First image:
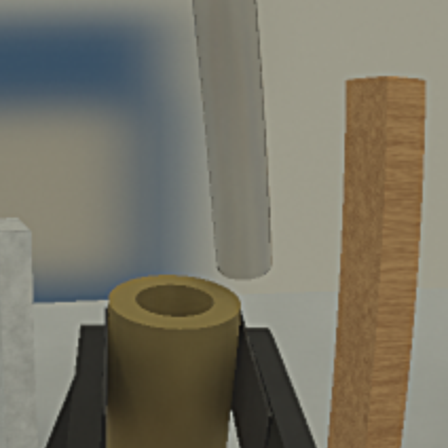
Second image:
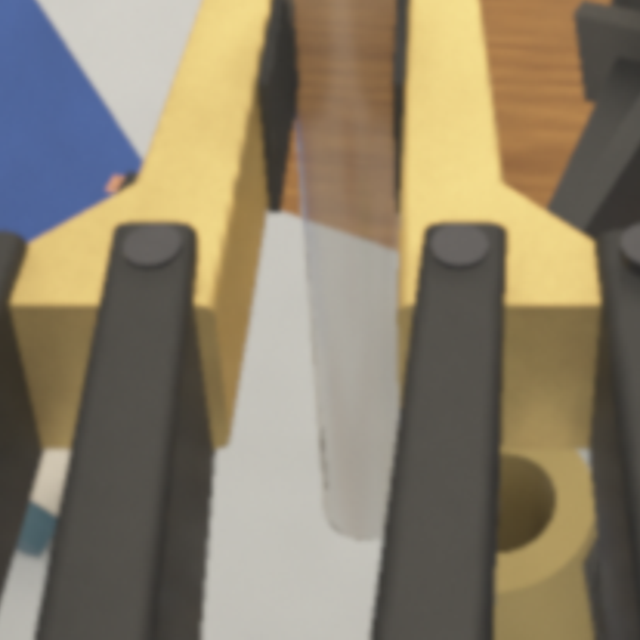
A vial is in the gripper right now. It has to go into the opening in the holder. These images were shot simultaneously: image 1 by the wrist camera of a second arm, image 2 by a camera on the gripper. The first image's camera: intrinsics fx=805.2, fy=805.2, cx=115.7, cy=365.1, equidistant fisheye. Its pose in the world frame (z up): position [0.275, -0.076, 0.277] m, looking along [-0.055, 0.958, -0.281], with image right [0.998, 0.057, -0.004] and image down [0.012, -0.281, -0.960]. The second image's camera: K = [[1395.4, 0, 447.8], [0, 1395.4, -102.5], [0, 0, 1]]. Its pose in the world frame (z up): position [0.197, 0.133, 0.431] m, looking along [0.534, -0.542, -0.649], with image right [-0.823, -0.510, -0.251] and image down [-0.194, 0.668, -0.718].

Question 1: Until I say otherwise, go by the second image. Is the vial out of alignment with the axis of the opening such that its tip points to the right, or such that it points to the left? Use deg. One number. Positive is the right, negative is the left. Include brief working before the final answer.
Tip at (366, 506)
50 mm back along its center line: (353, 239)
If it were straight, that would be at (285, 241)
The difference has a component of 66.9 px to the right
At about 8.49 px/mm, that's 66.9 / 8.49 = 7.9 mm
Its back end leans asin(7.9 / 50) = 9° that way, so its tip points to the left
Answer: -9
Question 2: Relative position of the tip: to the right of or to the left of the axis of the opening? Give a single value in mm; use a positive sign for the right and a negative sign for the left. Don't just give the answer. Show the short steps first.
Tip at (366, 506), opening at (500, 502)
Gap along the axis ≈ 3.2 mm
Pushed straight in, it lands at (370, 520)
Its miss has a component of 130.0 px to the left
Scale that way ≈ 7.3 px/mm
Offset = 130.0 / 7.3 = 17.8 mm
Answer: -17.8
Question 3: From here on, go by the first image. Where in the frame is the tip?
(244, 268)
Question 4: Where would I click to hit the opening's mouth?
(174, 300)
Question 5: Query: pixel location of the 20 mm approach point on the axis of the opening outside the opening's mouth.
(179, 203)
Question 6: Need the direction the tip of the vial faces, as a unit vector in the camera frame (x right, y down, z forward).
[0.13, 0.83, 0.54]
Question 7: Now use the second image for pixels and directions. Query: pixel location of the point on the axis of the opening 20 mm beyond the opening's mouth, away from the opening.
(478, 405)
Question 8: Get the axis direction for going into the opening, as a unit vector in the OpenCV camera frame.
[0.16, 0.85, 0.50]
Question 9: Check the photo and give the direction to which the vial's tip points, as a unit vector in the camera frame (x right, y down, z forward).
[0.00, 0.86, 0.51]
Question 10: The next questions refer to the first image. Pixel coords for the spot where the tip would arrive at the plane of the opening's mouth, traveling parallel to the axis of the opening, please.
(243, 282)
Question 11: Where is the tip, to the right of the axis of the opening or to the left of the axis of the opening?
Right
